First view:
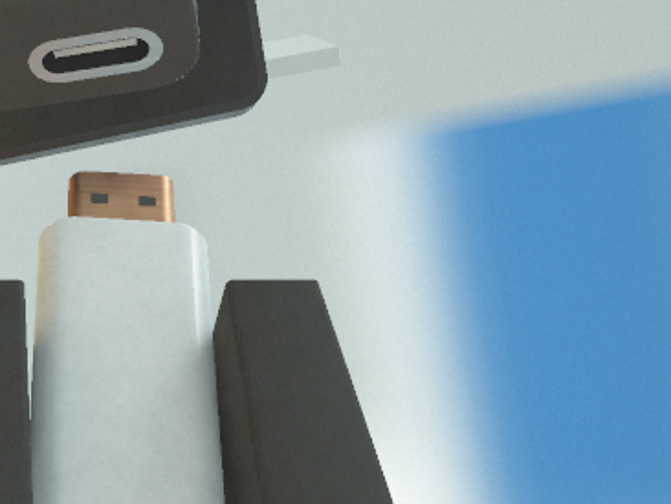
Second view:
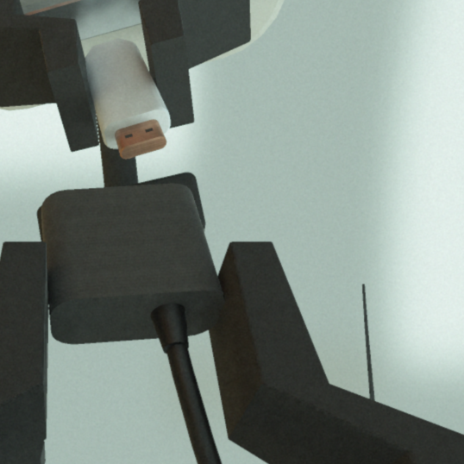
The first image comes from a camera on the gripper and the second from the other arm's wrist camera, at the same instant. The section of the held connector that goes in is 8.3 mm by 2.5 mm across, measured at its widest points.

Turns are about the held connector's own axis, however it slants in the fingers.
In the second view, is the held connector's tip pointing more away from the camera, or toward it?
toward
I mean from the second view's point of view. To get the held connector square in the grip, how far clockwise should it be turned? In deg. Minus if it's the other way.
0.7
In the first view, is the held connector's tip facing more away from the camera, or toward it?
away
